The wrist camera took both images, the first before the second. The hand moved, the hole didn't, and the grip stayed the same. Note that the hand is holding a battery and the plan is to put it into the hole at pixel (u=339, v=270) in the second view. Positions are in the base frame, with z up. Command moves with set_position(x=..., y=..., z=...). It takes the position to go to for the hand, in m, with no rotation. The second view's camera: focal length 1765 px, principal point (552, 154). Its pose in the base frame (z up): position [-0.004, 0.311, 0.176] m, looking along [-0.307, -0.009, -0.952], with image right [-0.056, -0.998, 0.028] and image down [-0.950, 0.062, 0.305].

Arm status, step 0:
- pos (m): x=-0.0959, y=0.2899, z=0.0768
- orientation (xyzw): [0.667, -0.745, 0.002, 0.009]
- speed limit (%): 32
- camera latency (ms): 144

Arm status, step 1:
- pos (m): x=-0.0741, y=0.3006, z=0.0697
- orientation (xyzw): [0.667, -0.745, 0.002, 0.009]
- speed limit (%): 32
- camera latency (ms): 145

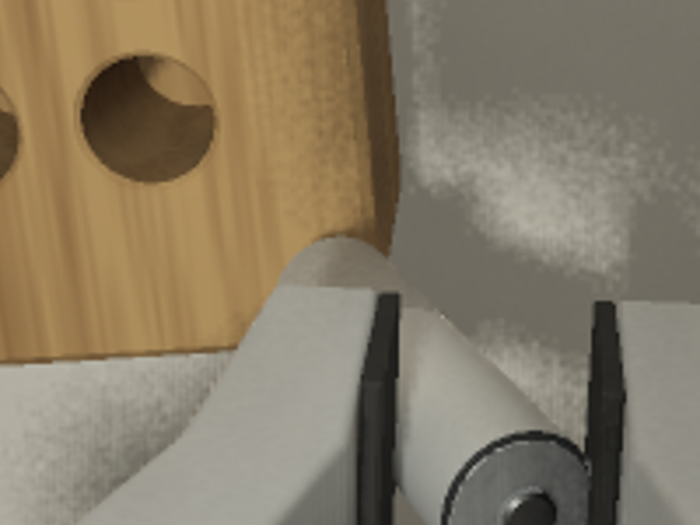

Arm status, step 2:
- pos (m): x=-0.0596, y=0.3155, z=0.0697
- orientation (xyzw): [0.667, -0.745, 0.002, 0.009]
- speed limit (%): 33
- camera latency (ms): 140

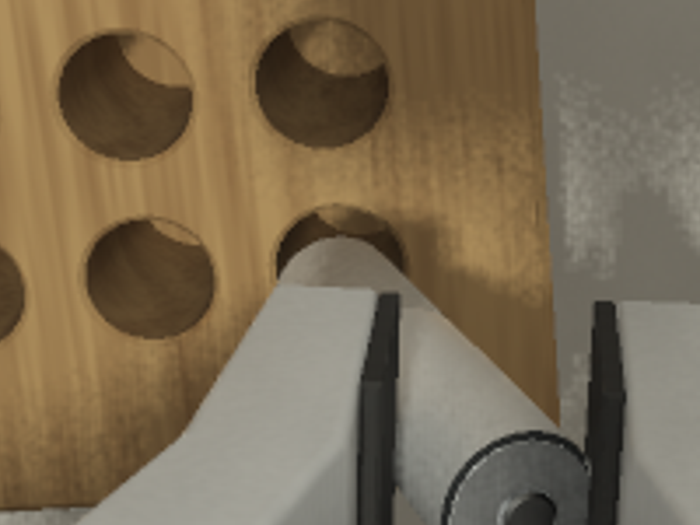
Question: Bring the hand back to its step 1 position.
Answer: set_position(x=-0.0741, y=0.3006, z=0.0697)

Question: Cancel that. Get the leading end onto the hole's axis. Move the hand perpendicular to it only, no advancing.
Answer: set_position(x=-0.0594, y=0.3155, z=0.0697)

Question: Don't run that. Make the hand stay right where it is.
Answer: set_position(x=-0.0596, y=0.3155, z=0.0697)
